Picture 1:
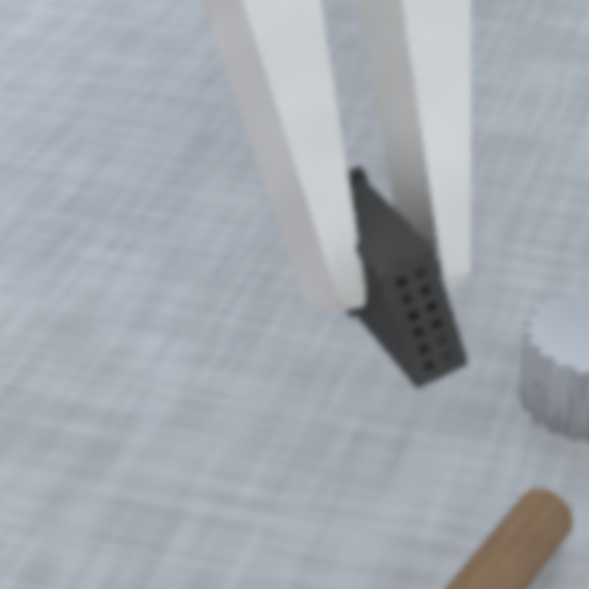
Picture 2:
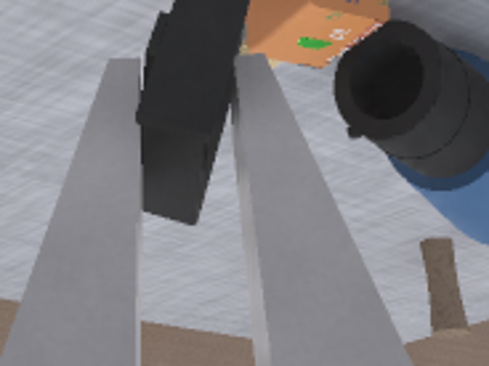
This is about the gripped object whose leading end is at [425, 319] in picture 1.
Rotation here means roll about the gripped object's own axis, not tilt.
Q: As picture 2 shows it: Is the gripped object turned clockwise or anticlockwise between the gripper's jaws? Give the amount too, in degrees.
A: 18° clockwise
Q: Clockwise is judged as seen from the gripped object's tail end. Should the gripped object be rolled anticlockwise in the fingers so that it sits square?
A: Yes
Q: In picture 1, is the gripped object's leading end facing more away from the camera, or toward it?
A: Toward
